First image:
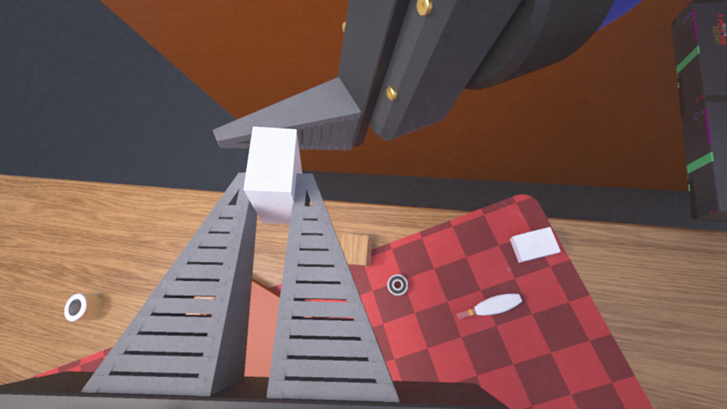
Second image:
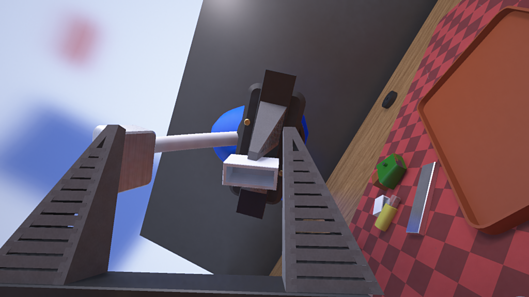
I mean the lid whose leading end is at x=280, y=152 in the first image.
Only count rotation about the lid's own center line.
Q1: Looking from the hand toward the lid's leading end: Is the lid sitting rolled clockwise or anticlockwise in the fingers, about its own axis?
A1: Clockwise
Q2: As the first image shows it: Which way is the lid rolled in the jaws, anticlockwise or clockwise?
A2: Clockwise
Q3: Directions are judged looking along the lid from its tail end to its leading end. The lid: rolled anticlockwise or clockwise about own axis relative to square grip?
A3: Clockwise
